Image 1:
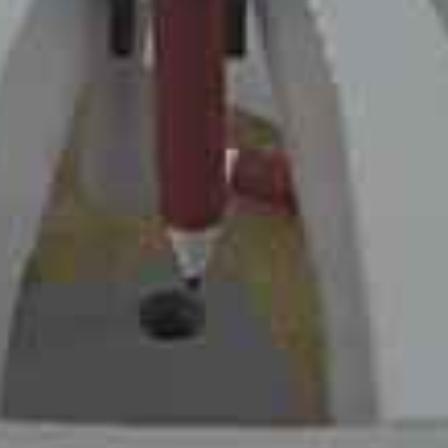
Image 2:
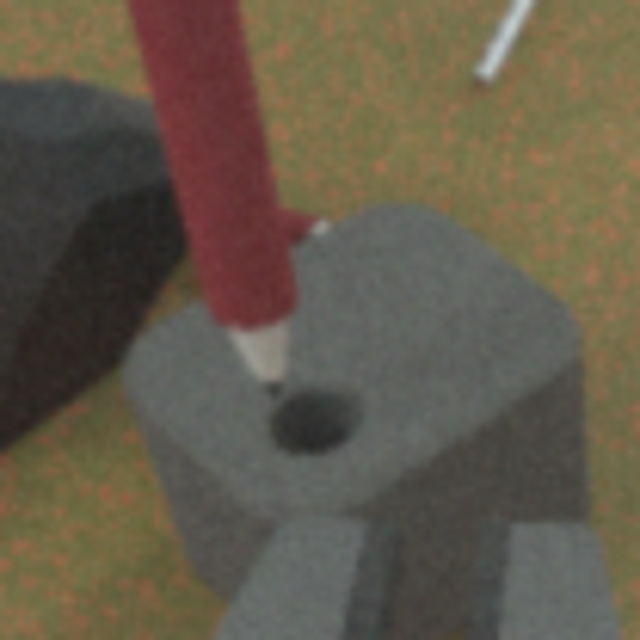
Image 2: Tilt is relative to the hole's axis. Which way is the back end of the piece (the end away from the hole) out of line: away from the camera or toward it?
Toward it
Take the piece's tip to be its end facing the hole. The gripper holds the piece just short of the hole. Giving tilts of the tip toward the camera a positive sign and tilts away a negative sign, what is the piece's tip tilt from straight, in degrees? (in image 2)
-2°
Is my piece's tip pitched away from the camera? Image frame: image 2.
Yes.
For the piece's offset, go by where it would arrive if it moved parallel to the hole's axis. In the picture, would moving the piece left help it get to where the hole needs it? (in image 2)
No
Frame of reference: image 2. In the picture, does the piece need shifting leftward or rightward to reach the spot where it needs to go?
It needs shifting rightward.
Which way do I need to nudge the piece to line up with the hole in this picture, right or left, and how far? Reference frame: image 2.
Right, 3.7 mm
